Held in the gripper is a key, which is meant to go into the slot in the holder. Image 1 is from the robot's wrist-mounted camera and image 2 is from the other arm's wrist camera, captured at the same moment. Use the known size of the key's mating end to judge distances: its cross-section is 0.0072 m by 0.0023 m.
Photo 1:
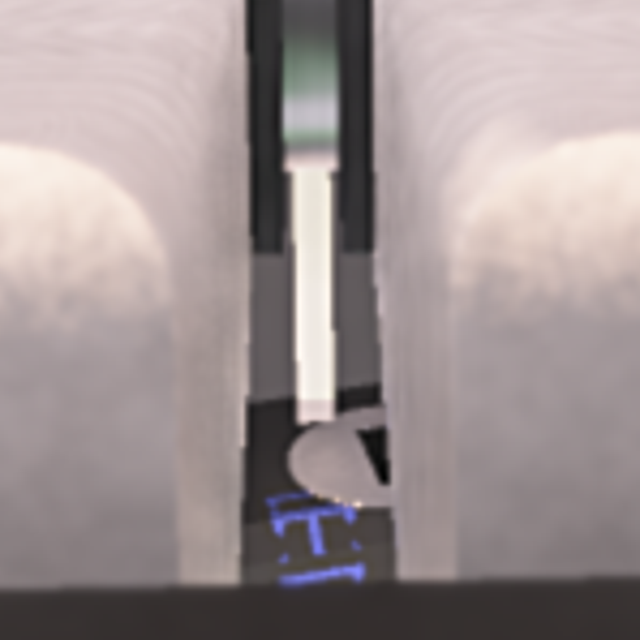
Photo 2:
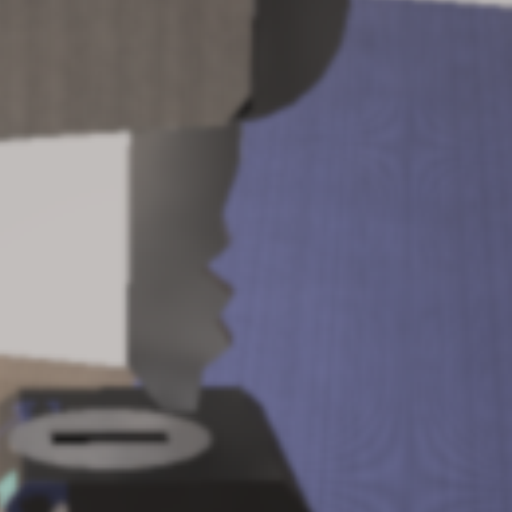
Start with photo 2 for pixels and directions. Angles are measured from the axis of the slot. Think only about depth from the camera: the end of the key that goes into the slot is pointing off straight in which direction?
Away from the camera
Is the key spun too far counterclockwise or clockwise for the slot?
Clockwise
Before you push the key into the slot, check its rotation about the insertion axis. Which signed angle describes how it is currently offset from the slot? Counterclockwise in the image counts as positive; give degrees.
-11°
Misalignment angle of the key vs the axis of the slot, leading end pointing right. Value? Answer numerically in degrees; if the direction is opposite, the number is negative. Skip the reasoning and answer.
-1
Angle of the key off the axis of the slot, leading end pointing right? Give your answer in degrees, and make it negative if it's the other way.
-1
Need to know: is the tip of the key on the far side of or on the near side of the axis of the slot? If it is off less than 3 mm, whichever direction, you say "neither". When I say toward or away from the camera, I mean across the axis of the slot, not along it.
Far side
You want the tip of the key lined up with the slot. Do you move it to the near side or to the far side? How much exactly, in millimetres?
Near side, 4 mm
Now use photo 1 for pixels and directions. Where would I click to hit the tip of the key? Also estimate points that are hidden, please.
(315, 414)
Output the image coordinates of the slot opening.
(387, 454)
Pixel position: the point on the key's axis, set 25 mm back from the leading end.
(310, 67)
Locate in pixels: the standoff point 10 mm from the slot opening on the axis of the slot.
(379, 317)
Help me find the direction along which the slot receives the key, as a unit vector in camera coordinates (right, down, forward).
[0.06, 0.97, 0.24]
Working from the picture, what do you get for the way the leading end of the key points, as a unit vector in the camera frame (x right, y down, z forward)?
[0.01, 0.98, 0.22]
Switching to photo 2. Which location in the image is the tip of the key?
(180, 405)
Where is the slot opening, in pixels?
(109, 438)
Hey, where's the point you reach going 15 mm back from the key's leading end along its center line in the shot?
(186, 185)
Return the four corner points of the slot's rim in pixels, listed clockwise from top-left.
(50, 432), (166, 431), (170, 443), (50, 445)
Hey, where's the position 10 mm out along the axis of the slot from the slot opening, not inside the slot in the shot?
(109, 287)
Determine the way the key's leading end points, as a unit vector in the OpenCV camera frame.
[-0.02, 0.94, 0.35]
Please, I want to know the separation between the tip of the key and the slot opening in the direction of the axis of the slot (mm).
1 mm
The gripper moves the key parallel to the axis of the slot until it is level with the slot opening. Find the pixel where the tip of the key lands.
(180, 420)
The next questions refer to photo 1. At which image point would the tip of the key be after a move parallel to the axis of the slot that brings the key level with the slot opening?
(316, 428)
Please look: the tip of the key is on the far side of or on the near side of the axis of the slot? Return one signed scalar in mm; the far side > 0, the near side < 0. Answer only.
4
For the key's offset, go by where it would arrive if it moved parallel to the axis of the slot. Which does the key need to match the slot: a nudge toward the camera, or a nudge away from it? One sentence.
It needs a nudge toward the camera.
